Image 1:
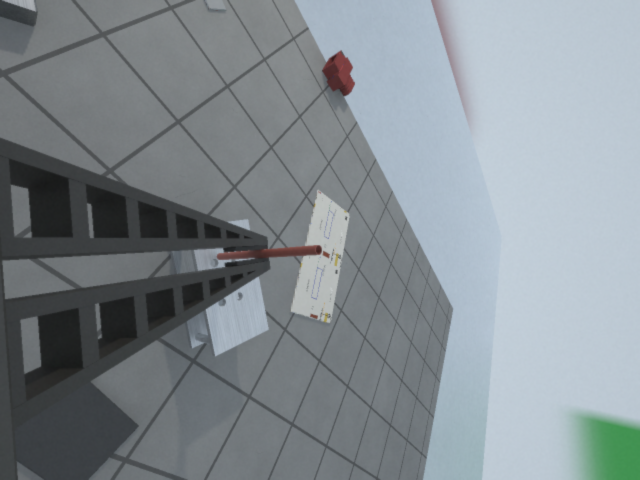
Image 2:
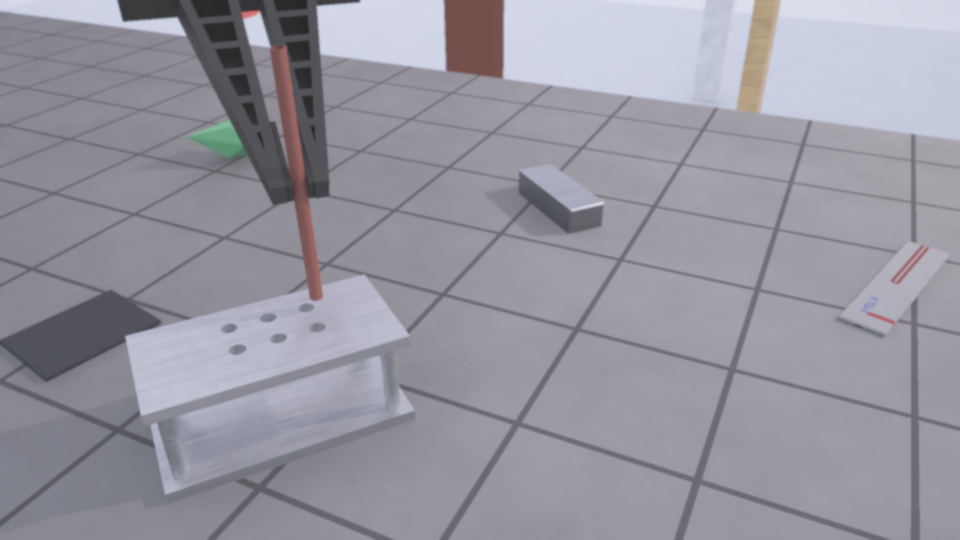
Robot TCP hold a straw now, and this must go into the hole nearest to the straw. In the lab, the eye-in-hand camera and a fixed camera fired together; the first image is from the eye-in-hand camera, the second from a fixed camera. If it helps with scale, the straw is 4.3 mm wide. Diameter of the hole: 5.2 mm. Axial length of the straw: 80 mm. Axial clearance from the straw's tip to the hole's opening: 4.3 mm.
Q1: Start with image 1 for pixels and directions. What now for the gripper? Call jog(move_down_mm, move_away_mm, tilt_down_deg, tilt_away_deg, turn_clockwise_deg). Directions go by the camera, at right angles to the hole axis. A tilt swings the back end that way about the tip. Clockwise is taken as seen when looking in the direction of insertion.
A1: jog(3.6, -1.5, -1, 0, 0)
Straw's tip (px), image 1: (219, 256)
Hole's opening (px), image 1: (214, 263)
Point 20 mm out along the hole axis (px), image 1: (232, 261)
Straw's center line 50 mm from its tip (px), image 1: (272, 253)
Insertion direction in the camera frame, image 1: [-0.75, 0.09, 0.66]
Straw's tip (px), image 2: (316, 297)
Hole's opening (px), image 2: (306, 307)
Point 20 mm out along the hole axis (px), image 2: (298, 254)
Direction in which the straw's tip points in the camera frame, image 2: [0.02, 0.86, 0.51]
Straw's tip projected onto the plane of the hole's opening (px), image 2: (318, 308)
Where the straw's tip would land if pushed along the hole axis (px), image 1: (216, 256)

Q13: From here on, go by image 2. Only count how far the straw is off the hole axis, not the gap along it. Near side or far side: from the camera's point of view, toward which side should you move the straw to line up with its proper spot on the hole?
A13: Far side

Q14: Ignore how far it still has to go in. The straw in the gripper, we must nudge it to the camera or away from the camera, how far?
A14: Away from the camera, 1.2 mm.

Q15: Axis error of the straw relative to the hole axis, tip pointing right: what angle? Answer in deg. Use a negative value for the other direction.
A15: +1

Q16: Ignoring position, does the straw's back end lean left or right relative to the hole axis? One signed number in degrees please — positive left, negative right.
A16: +1
